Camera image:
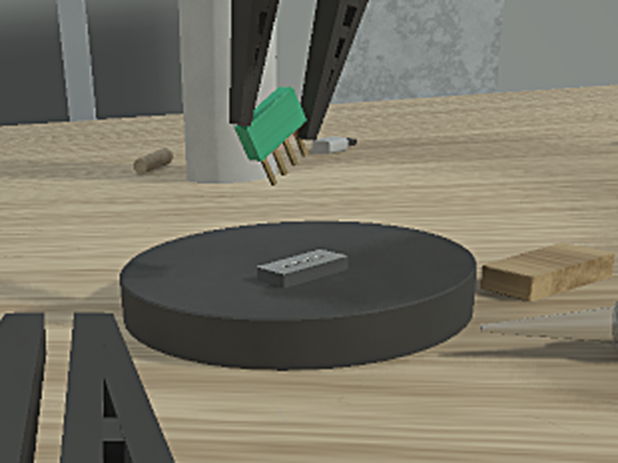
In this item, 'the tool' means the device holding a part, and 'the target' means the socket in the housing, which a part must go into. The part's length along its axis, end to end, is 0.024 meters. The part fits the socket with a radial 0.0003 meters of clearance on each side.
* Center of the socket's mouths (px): [302, 261]
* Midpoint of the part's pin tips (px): [289, 169]
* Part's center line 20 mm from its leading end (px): [267, 116]
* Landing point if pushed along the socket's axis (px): [290, 260]
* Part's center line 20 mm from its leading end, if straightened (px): [289, 104]
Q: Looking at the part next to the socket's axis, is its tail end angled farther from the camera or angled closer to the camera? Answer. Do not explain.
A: Closer
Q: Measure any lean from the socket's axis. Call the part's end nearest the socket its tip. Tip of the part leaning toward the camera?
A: No
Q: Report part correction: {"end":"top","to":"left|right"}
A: {"end":"top","to":"right"}
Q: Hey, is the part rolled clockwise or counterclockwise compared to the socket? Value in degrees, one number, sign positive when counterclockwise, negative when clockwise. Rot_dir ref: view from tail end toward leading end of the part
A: +1
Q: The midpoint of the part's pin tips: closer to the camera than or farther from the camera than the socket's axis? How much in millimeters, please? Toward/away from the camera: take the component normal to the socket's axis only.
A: Hard to tell from this view: probably between 0.0 mm and 10.0 mm farther. I'd look again from closer, or from another side.
